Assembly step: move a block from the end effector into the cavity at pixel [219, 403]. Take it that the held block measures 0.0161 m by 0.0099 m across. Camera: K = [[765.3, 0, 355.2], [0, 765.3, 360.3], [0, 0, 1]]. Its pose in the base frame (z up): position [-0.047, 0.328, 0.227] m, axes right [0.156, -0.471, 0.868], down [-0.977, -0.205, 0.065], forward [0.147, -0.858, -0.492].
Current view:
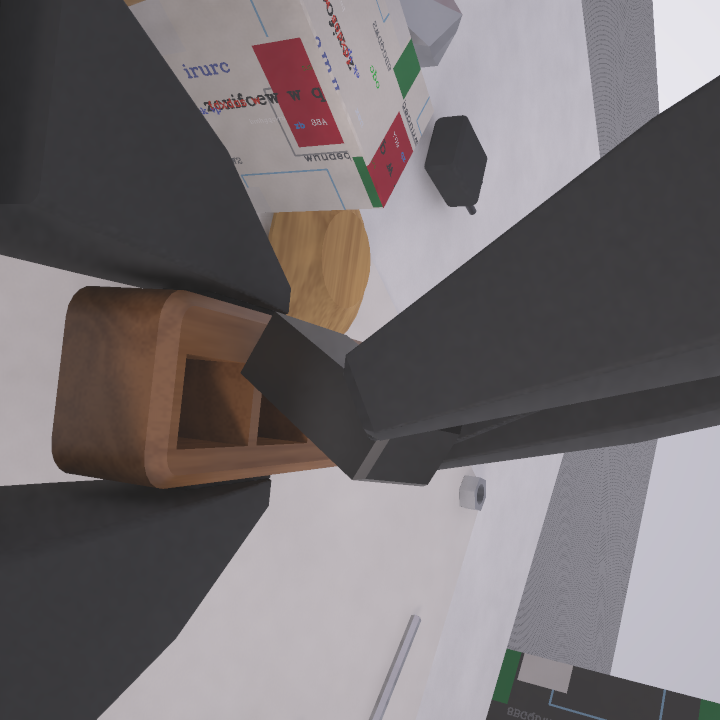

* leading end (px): [292, 350]
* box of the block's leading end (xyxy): [244, 315, 336, 381]
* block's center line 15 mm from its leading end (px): [357, 406]
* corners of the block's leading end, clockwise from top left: [272, 315], [336, 336], [310, 381], [244, 365]
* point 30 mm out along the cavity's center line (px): [433, 426]
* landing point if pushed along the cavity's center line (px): [260, 347]

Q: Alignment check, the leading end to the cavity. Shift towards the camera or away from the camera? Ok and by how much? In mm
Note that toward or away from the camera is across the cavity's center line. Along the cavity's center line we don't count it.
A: 9.8 mm towards

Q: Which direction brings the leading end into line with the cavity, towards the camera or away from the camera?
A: towards

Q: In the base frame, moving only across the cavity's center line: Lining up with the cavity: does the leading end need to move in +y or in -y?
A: +y

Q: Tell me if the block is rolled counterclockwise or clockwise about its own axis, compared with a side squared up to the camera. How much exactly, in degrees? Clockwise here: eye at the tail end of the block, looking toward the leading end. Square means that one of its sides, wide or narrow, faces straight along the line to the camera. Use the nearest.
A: 17 degrees counterclockwise

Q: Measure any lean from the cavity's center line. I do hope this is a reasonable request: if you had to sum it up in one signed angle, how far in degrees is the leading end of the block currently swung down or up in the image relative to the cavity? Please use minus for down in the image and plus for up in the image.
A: +28°

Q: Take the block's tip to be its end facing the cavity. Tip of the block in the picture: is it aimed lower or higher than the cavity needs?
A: higher

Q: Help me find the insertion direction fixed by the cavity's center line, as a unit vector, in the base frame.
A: [-0.02, 0.14, -0.99]

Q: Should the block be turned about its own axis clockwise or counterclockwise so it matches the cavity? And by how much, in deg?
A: 0 degrees

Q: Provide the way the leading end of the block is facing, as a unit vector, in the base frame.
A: [0.48, -0.11, -0.87]

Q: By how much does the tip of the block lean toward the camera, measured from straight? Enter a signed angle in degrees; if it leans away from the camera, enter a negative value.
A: -19°

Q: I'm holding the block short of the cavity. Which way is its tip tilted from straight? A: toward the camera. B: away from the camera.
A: B

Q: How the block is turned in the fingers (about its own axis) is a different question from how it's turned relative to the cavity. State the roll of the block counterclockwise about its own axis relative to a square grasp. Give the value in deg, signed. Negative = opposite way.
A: 21
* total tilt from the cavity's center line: 33 degrees
